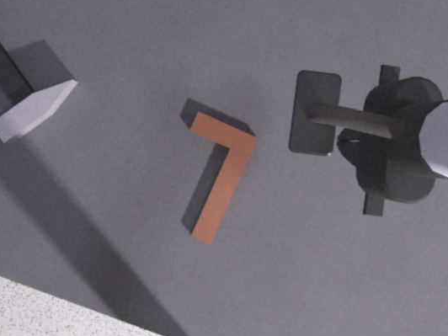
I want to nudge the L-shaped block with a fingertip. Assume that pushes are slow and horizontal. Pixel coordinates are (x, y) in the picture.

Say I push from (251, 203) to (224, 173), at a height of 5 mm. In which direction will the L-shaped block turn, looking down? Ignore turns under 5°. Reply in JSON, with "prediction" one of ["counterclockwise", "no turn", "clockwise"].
{"prediction": "no turn"}
